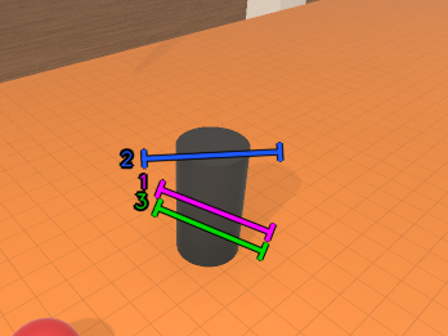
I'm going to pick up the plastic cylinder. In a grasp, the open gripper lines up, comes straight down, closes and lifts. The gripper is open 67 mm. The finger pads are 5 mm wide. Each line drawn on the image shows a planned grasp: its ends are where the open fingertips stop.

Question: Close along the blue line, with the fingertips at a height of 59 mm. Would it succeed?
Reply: Yes
